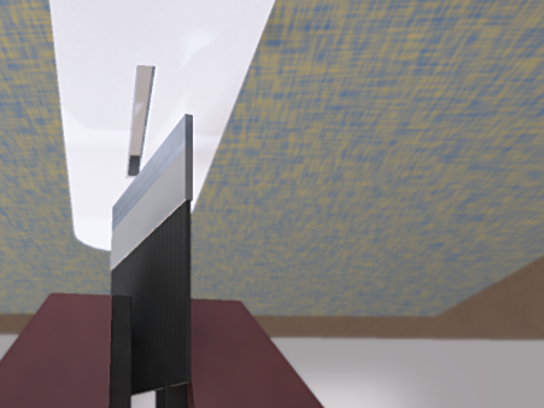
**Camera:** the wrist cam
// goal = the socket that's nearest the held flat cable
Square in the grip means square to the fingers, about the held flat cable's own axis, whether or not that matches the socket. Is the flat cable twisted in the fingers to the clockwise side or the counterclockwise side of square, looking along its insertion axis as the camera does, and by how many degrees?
the clockwise side, 16 degrees

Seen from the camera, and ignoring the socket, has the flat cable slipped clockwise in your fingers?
Yes

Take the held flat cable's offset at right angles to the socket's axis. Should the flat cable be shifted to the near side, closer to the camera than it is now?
No

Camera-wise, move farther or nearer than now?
Farther

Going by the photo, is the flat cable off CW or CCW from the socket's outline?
It's off 15° CW.

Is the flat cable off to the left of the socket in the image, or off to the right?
It's off to the right.

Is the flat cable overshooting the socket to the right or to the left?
right

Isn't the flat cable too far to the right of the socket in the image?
Yes
